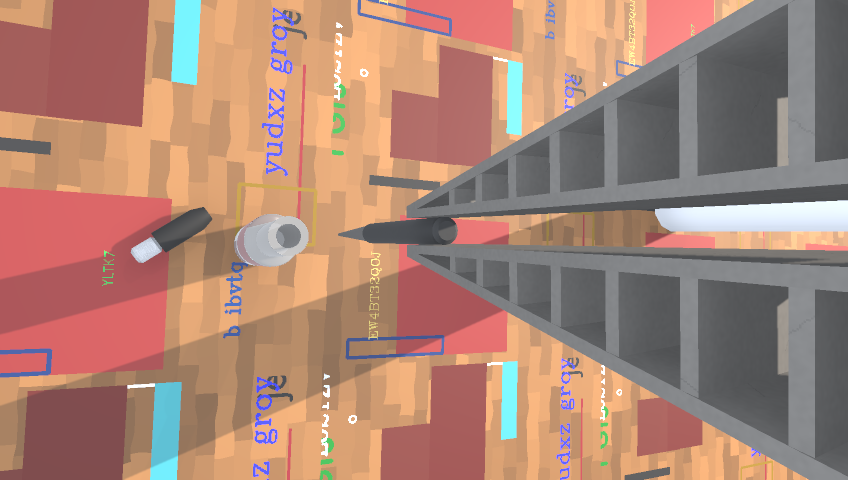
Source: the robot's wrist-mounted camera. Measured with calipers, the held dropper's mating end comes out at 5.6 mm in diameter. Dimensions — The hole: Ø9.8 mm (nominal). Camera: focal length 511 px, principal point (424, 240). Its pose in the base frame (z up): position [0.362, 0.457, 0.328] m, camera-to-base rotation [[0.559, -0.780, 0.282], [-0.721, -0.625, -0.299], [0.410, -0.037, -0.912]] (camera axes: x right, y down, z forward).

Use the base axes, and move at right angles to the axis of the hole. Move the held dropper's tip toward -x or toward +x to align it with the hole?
-x
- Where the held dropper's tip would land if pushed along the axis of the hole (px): (333, 235)
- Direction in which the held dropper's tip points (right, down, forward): [-0.40, 0.00, 0.92]
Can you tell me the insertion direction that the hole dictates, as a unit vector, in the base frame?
[0.00, 0.00, -1.00]
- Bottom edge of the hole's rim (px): (288, 248)
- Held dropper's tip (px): (339, 234)
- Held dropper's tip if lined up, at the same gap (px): (292, 234)
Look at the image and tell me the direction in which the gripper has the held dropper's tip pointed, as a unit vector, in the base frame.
[0.04, 0.01, -1.00]
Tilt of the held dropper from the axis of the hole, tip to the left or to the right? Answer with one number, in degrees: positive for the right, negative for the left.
+1
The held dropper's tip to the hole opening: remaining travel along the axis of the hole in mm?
Can't tell exactly from nearly end-on: roughly 0 to 16 mm. A look from the side would help.
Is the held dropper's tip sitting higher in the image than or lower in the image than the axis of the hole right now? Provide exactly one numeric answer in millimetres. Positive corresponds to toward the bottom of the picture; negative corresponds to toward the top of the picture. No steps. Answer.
-0.5
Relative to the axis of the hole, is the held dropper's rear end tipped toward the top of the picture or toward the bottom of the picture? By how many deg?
Down, 2°
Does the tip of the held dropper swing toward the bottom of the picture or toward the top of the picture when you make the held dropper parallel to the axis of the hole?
Down
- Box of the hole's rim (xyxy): [276, 223, 300, 248]
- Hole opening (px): (288, 235)
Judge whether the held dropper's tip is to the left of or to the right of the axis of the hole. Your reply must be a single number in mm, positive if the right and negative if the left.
+18.4
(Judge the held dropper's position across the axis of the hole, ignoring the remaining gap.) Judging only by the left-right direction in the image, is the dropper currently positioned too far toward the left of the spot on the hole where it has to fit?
No
